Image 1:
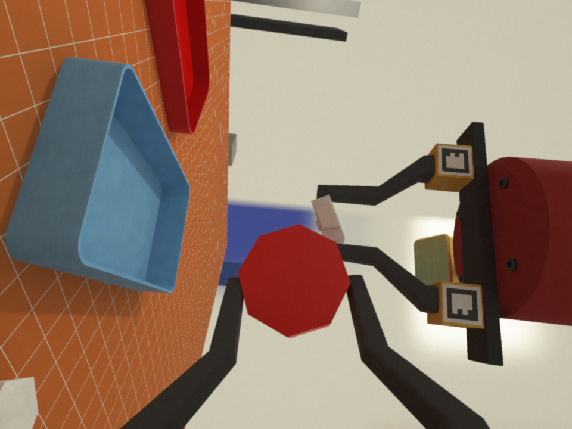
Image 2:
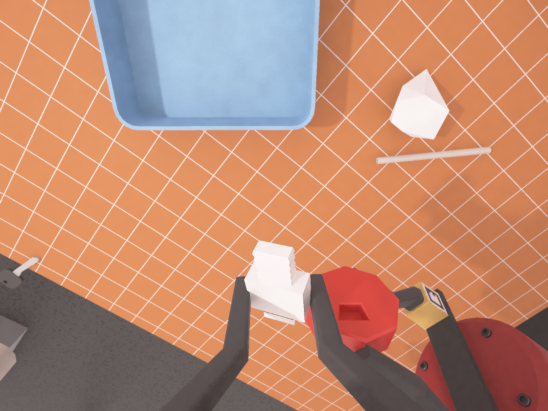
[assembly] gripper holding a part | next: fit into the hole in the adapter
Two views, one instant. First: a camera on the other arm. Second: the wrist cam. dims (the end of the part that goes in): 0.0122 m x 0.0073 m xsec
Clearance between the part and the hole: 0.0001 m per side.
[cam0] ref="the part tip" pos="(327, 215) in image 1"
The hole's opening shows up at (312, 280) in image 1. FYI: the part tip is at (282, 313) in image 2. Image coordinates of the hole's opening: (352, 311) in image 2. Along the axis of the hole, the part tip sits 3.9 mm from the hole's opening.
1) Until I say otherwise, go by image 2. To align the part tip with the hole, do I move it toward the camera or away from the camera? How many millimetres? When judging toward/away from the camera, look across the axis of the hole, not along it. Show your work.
Tip at (282, 313), hole at (352, 311)
Gap along the axis ≈ 3.9 mm
Pushed straight in, it lands at (282, 319)
Its miss has a component of 26.0 px toward the camera
Scale that way ≈ 2.08 px/mm
Offset = 26.0 / 2.08 = 12.5 mm
=> 12.5 mm away
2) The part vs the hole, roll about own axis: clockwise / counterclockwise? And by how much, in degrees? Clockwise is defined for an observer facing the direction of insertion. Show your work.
Across its tip, its midline runs from (269, 309) to (296, 317)
Matched to the hole, that would run from (268, 314) to (297, 311)
So it's rolled about 23° clockwise
=> 23° clockwise
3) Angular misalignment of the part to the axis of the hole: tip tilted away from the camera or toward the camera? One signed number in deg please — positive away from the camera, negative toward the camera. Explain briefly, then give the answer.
Tip at (282, 313)
30 mm back along its center line: (275, 263)
If it were straight, that would be at (288, 258)
The difference has a component of 6.6 px toward the camera
At about 2.22 px/mm, that's 6.6 / 2.22 = 3.0 mm
Its rear end leans asin(3.0 / 30) = 6° that way, so its tip points away from the camera
=> 6
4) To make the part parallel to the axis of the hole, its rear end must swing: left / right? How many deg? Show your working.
Tip at (282, 313)
30 mm back along its center line: (275, 263)
If it were straight, that would be at (288, 258)
The difference has a component of 11.0 px left
At about 2.98 px/mm, that's 11.0 / 2.98 = 3.7 mm
Its rear end leans asin(3.7 / 30) = 7° that way, so its tip points right
=> 7° right
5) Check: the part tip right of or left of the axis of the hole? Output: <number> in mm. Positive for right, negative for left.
-26.7
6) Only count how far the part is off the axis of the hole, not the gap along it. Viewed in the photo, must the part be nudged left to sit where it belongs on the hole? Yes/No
No
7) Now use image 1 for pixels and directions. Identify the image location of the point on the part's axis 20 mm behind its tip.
(328, 224)
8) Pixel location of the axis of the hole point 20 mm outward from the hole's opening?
(313, 288)
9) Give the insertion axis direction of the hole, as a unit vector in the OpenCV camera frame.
[-0.08, -0.36, -0.93]
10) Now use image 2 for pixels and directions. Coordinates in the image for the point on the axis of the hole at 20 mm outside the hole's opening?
(362, 278)
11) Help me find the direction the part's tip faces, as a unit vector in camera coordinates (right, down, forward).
[0.09, 0.76, 0.64]
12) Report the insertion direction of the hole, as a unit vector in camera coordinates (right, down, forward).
[-0.05, 0.80, 0.59]
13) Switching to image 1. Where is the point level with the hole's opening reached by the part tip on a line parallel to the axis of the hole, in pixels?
(327, 212)
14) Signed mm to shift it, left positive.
5.1 mm
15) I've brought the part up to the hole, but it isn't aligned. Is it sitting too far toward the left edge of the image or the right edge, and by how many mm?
The right edge, 5.1 mm
